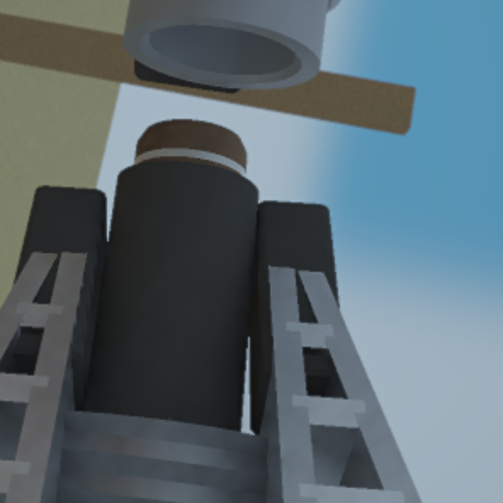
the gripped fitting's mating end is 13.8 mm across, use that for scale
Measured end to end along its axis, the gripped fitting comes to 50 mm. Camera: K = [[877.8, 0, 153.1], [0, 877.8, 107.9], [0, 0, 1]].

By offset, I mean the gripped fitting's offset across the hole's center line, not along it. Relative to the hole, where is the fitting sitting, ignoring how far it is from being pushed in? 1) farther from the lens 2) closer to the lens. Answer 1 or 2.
1

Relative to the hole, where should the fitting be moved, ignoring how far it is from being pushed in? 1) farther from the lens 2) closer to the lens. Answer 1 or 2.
2

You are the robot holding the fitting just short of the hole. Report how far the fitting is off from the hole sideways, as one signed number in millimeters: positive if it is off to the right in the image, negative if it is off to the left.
-2 mm

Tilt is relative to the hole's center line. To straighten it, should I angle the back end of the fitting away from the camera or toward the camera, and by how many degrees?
Away from the camera, 8.8 degrees

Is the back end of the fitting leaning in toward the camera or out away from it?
toward

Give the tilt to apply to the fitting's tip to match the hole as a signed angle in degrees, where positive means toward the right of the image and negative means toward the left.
+2.2°
